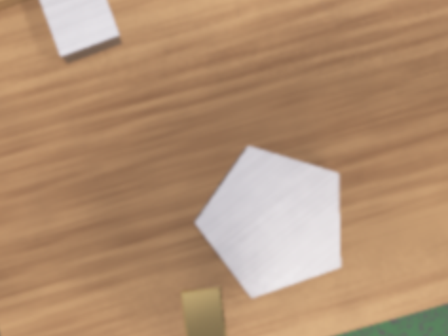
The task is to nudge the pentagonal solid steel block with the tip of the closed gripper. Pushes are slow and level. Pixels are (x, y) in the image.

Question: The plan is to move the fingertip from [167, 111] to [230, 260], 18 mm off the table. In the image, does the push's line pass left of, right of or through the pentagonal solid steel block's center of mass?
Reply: Left of it

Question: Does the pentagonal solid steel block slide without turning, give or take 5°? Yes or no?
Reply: No
